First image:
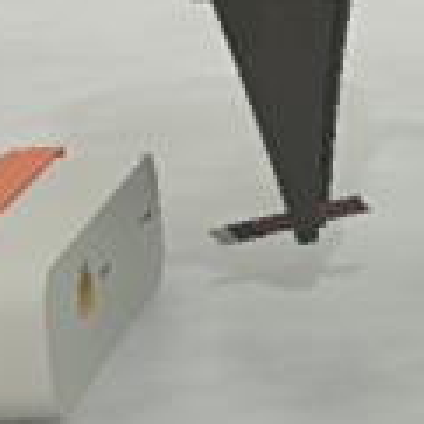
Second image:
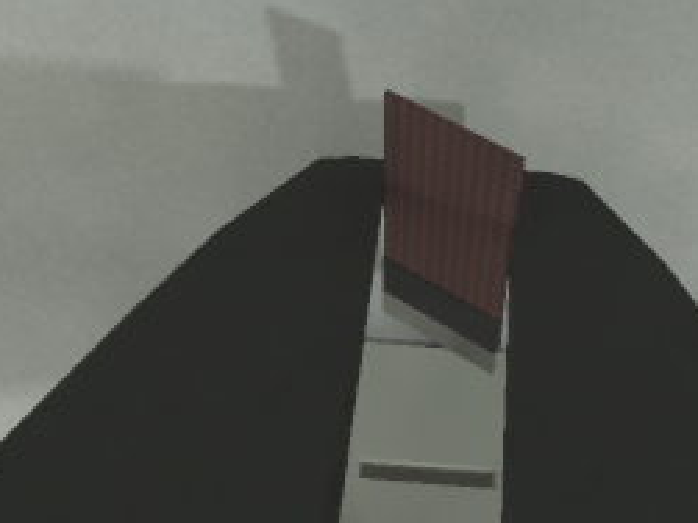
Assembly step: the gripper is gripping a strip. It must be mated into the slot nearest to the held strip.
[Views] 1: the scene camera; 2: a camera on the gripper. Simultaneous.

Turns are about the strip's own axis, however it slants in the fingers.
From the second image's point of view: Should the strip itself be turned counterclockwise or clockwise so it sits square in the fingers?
Counterclockwise
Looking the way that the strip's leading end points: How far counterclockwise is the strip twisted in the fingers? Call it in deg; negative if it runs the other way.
-28
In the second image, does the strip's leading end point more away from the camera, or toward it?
Away
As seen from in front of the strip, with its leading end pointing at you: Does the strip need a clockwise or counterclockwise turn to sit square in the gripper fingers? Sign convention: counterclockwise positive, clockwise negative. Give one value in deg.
-28
